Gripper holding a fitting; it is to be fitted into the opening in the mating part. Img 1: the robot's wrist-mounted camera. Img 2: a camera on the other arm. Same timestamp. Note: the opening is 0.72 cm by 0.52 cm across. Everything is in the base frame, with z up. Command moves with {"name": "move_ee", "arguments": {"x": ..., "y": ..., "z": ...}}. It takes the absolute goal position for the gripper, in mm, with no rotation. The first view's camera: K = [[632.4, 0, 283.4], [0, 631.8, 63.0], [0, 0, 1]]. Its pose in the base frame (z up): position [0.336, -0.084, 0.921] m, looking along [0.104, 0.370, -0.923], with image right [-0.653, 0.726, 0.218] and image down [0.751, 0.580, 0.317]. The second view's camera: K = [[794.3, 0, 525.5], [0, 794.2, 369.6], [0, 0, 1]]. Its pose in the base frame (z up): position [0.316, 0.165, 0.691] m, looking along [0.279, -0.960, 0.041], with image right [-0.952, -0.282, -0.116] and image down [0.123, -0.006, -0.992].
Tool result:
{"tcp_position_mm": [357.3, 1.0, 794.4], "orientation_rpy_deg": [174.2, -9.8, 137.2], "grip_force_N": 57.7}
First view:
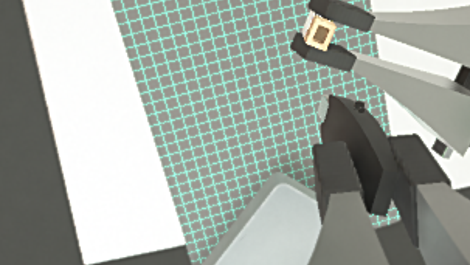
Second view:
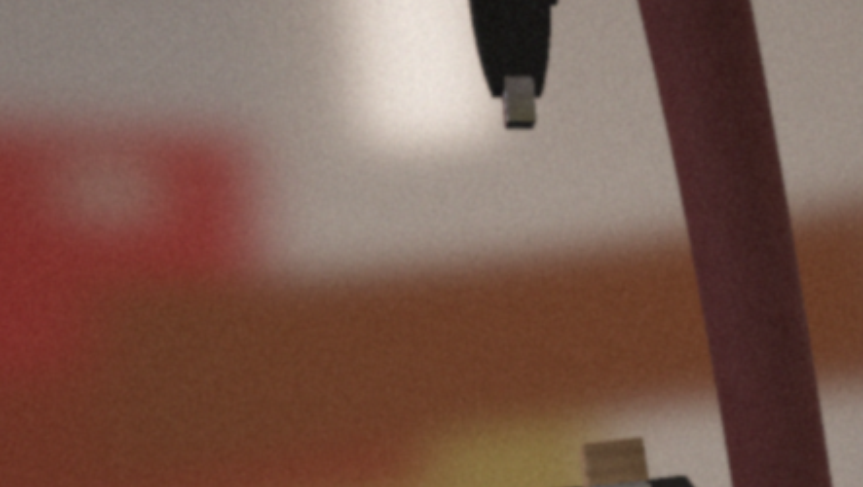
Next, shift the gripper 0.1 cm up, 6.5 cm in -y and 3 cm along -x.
{"name": "move_ee", "arguments": {"x": 327.3, "y": -64.0, "z": 795.4}}
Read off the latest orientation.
[174.2, -9.8, 137.2]
